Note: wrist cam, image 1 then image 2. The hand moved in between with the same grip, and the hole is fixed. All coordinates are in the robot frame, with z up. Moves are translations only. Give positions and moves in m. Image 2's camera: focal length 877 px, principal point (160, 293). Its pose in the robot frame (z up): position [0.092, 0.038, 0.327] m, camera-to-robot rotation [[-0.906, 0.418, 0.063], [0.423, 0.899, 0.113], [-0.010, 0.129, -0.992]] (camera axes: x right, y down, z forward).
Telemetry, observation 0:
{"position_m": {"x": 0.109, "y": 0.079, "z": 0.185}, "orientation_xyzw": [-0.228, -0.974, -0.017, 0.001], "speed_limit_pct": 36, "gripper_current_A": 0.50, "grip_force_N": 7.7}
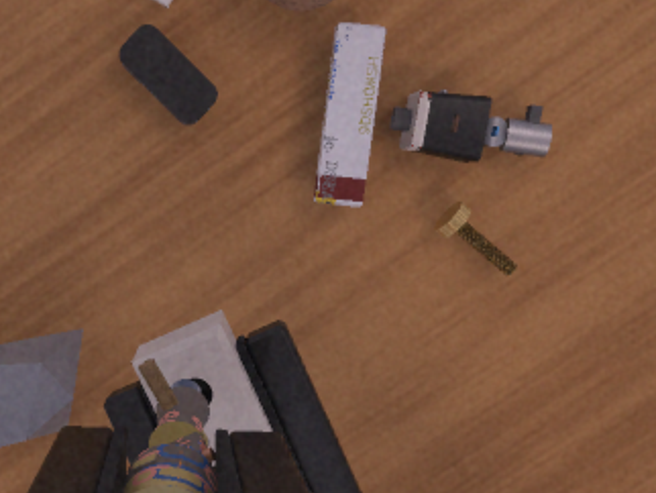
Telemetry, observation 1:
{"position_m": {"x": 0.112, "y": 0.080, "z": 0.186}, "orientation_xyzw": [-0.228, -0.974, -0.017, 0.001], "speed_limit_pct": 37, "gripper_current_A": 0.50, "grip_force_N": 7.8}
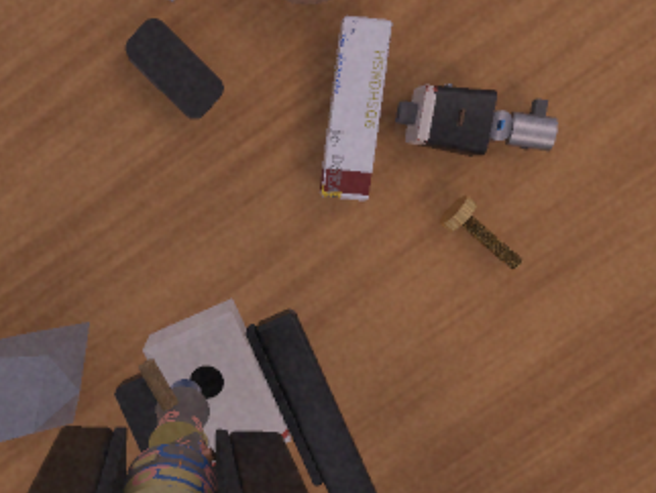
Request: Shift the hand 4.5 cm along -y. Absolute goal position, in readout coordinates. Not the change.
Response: {"x": 0.112, "y": 0.035, "z": 0.186}
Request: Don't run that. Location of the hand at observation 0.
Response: {"x": 0.109, "y": 0.079, "z": 0.185}
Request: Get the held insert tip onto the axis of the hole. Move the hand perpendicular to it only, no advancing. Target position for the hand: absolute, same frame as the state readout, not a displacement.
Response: {"x": 0.108, "y": 0.081, "z": 0.186}
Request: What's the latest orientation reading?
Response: [-0.228, -0.974, -0.017, 0.001]
